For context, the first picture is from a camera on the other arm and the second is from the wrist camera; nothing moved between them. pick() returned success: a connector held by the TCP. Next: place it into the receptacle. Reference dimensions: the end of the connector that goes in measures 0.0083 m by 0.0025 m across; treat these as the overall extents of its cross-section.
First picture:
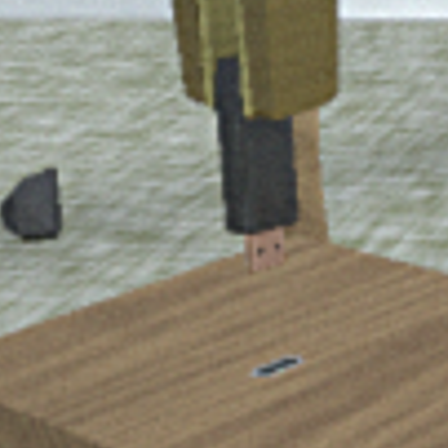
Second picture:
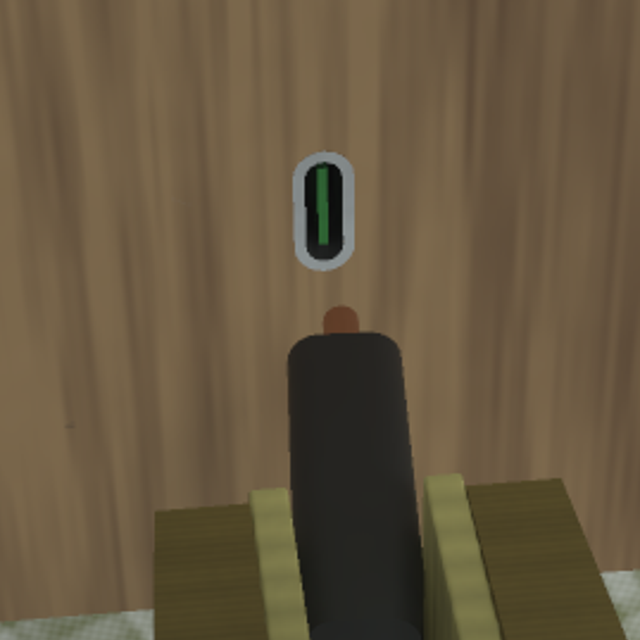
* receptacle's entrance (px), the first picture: (277,366)
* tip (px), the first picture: (265,266)
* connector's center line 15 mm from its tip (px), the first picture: (259,182)
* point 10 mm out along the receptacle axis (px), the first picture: (273,312)
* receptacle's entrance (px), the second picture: (324,212)
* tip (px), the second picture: (341,354)
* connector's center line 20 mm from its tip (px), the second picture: (352,520)
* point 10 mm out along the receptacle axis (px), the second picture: (337,283)
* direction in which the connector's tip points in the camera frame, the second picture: [0.02, -0.63, 0.78]
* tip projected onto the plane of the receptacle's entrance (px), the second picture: (315,218)
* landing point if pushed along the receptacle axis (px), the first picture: (272,366)
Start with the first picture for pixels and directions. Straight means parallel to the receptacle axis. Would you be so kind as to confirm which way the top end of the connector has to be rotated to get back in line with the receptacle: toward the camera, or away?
Toward
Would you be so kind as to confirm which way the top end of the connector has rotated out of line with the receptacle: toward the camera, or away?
Away
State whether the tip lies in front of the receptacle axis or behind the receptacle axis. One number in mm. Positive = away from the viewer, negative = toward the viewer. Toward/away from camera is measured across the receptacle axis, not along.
0.2
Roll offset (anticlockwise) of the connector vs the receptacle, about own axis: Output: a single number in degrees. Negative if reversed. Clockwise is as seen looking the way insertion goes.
0.0
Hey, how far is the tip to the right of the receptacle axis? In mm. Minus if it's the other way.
-0.8
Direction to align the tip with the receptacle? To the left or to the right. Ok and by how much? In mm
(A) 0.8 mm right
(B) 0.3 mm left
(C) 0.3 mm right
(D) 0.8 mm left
A
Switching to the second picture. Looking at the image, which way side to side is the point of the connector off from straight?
Right
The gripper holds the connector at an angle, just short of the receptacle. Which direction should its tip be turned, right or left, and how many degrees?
Left, 3.6 degrees
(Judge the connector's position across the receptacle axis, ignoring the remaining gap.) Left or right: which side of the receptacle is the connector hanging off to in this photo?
left
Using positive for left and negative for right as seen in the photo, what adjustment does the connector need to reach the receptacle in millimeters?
-0.7 mm
